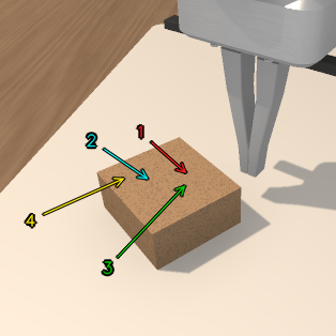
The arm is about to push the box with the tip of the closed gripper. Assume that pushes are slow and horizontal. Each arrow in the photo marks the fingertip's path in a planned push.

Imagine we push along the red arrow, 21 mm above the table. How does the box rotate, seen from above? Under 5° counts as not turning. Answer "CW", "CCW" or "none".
CW
